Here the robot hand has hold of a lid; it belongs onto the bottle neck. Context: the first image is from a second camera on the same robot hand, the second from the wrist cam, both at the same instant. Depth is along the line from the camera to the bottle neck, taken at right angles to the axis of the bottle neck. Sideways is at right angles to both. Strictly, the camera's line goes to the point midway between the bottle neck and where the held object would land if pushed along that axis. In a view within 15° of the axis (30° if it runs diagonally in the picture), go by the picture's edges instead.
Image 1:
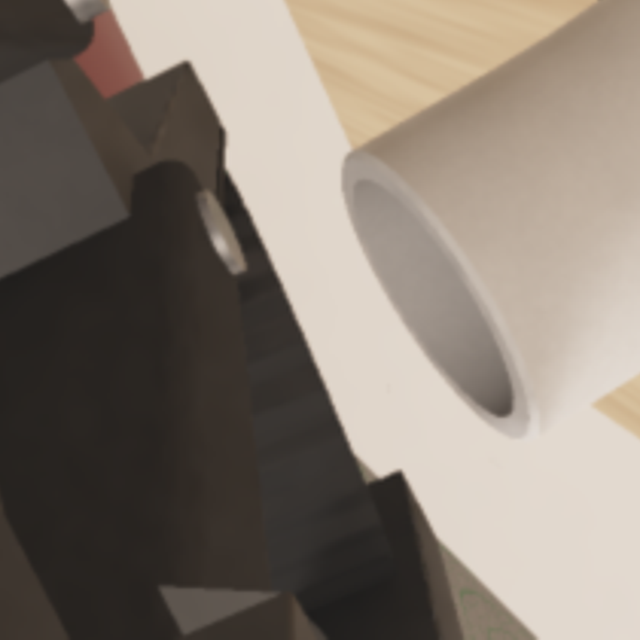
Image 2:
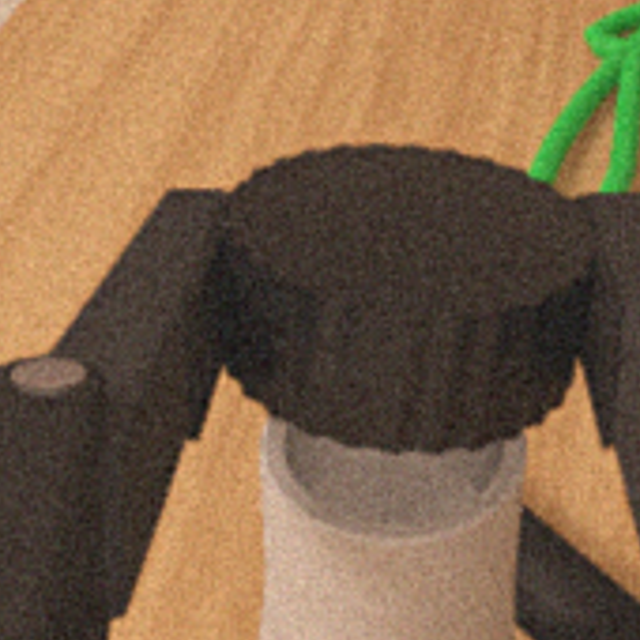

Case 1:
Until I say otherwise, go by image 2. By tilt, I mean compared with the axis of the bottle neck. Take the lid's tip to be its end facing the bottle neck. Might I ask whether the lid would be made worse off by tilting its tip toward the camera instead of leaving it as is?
Yes
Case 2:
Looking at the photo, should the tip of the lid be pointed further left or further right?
It should be pointed further right.
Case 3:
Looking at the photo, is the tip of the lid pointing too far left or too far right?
It's pointing too far left.
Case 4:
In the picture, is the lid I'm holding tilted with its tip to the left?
Yes
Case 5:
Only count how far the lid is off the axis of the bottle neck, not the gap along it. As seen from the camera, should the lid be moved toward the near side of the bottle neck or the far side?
near
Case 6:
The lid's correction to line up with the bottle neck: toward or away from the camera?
Toward
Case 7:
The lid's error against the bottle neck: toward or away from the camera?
Away
